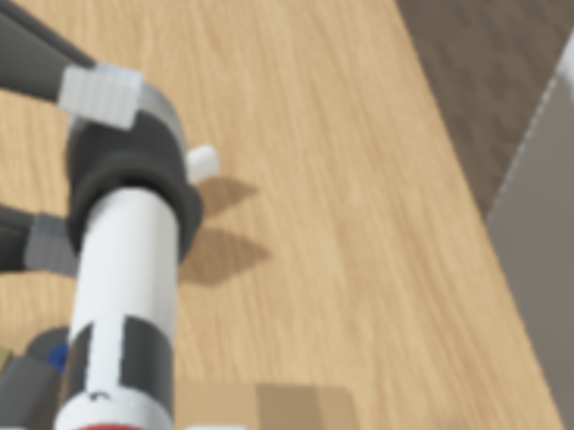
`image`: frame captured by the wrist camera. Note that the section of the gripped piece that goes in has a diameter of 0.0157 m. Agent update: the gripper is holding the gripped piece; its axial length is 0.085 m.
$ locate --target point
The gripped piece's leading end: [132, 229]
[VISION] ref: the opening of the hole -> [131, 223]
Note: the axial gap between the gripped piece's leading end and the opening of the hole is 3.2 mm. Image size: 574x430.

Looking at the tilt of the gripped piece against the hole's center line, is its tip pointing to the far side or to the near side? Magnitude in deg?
8° to the near side
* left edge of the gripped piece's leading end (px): [92, 231]
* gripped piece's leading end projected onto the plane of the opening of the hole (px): [131, 223]
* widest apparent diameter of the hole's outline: 91 px
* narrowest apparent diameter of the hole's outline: 89 px
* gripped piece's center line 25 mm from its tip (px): [126, 301]
